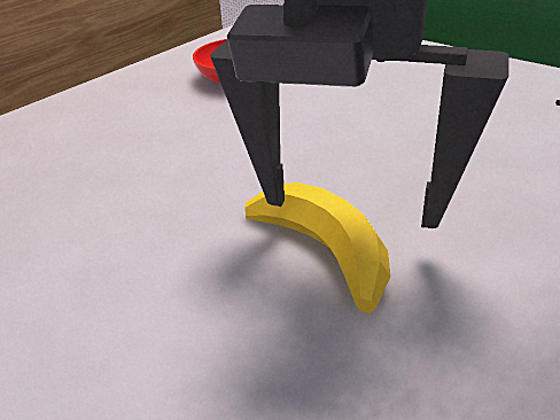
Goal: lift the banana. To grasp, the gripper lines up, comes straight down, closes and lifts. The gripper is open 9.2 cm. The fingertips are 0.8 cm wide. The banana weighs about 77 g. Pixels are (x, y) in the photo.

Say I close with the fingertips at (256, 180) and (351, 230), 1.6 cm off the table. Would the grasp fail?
Yes
